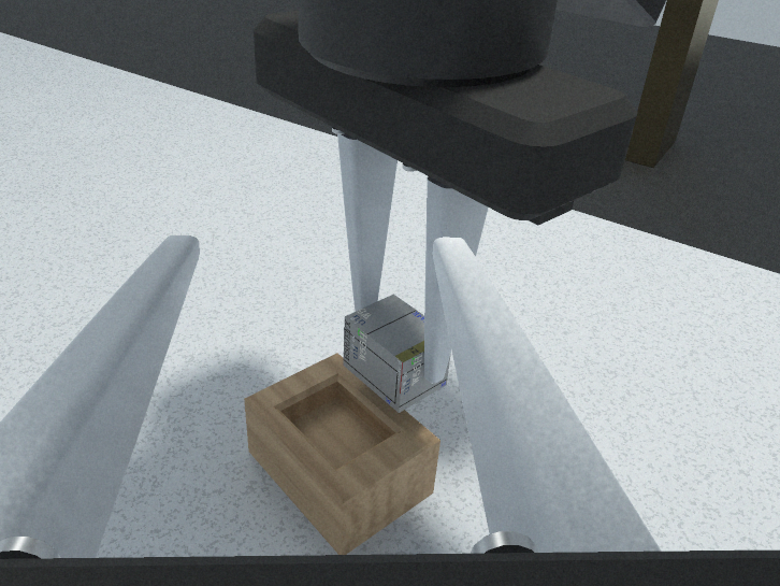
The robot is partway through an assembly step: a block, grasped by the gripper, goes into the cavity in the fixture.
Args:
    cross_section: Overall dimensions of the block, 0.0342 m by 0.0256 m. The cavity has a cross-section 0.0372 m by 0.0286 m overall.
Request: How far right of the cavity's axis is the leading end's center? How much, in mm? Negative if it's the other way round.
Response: 22
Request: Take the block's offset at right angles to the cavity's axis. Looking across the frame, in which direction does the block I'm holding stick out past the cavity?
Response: To the right.
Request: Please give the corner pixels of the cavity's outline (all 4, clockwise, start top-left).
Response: (280, 407), (337, 377), (396, 429), (337, 465)
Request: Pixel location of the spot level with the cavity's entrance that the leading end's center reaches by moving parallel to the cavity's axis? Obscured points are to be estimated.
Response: (392, 391)
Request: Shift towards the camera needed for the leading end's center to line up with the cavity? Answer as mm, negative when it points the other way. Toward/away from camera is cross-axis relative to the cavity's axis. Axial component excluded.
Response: 17
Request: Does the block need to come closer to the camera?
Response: Yes.
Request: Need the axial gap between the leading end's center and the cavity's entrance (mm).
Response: 9
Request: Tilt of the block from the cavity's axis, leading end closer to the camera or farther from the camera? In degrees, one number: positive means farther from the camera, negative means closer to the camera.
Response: 0
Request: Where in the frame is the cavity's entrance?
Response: (337, 418)
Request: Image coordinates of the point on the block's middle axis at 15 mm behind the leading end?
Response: (396, 346)
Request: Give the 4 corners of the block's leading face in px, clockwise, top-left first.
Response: (343, 365), (390, 341), (446, 384), (398, 413)
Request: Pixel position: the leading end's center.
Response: (394, 375)
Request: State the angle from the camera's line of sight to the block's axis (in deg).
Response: 48
